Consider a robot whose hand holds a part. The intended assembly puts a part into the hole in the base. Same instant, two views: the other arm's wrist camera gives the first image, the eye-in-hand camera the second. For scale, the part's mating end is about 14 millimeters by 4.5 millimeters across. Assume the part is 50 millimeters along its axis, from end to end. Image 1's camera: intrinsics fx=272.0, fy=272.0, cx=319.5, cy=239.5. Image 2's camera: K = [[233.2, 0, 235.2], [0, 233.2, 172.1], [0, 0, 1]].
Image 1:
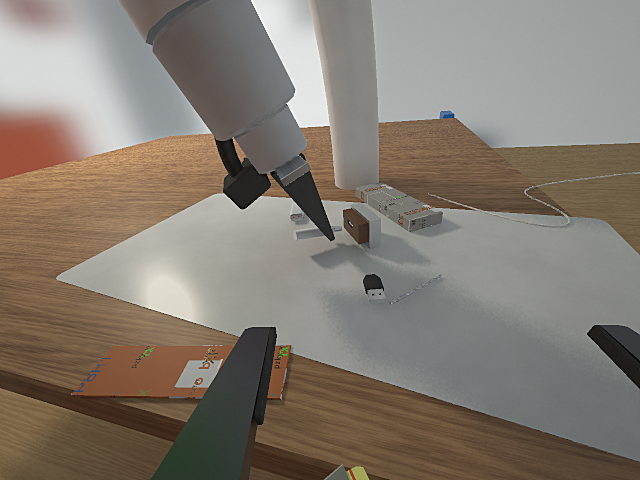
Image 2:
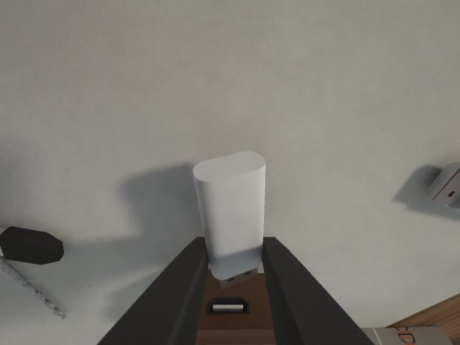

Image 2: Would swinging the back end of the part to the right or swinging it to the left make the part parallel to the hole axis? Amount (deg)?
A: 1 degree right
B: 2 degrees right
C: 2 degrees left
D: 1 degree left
B

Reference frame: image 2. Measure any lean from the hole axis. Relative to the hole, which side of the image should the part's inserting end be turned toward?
Left

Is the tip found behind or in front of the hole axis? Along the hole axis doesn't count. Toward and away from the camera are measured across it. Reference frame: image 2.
behind

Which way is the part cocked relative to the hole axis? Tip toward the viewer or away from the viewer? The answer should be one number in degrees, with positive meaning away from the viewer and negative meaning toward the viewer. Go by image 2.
5

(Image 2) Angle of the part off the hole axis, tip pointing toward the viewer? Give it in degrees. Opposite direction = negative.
-5

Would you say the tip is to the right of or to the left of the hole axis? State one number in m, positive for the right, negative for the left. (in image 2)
0.0039

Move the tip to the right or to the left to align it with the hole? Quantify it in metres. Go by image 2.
0.0039 m left

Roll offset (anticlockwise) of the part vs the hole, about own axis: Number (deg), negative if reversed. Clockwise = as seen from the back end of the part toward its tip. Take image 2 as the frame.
21
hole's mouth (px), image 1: (350, 224)
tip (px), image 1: (339, 228)
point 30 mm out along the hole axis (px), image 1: (323, 230)
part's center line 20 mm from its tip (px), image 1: (322, 231)
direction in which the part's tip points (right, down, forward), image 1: [0.95, -0.16, 0.28]
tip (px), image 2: (237, 277)
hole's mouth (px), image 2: (227, 305)
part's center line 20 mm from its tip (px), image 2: (235, 242)
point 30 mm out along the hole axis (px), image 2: (225, 250)
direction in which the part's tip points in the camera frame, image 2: [0.04, 0.81, 0.58]
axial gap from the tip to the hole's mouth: 0.0107 m
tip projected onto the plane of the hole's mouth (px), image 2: (237, 294)
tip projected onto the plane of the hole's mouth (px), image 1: (349, 226)
